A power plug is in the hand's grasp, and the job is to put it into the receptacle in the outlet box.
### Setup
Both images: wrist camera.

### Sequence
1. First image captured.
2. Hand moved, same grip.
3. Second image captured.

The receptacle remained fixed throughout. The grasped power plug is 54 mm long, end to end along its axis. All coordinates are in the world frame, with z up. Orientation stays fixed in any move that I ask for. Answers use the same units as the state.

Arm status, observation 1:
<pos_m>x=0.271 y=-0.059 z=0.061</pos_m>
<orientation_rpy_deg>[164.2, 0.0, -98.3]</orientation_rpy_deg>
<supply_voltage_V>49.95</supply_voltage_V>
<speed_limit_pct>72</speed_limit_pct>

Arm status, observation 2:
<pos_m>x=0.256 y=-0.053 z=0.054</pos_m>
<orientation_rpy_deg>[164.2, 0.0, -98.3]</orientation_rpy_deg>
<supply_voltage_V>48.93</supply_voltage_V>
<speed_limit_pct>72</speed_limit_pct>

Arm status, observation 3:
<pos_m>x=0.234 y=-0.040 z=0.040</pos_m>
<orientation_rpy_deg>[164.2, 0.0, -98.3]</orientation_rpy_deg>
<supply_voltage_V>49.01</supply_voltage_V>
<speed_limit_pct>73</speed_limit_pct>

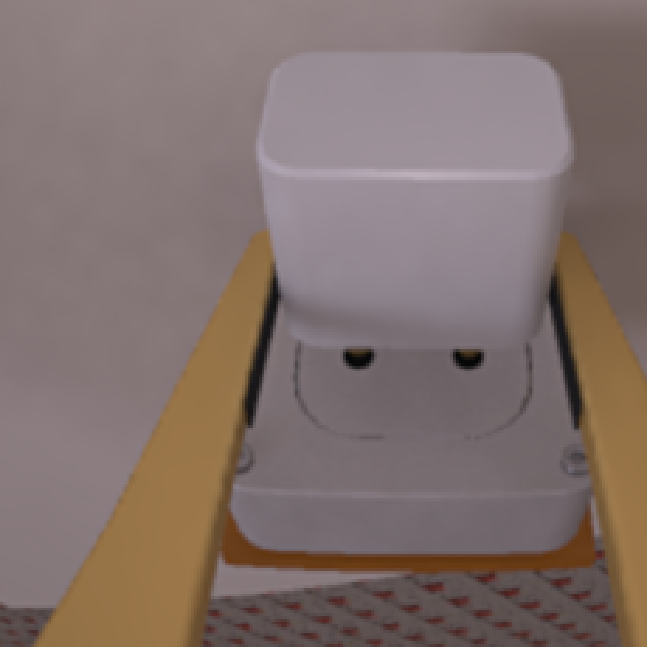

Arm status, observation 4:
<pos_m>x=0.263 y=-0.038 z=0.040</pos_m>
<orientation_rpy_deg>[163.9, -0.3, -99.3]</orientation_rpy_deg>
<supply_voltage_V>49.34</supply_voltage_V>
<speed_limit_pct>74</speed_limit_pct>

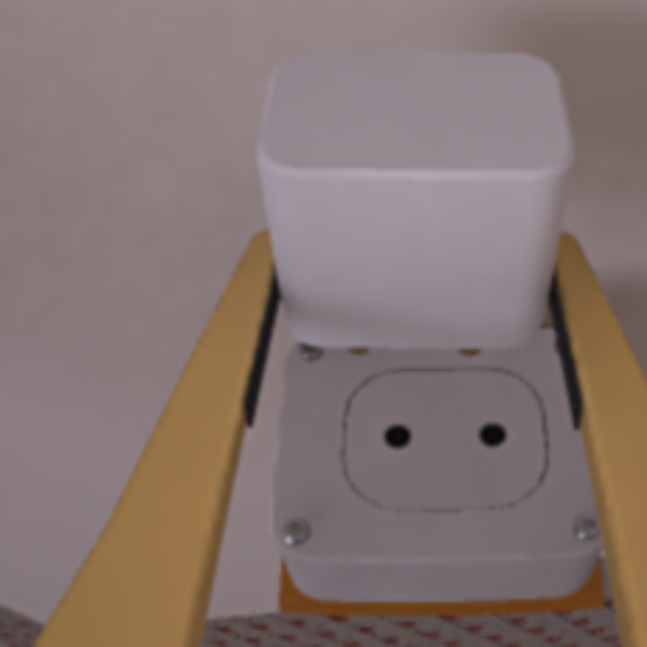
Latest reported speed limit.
74%

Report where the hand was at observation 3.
x=0.234 y=-0.040 z=0.040

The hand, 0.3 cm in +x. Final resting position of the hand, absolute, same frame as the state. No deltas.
x=0.266 y=-0.038 z=0.040
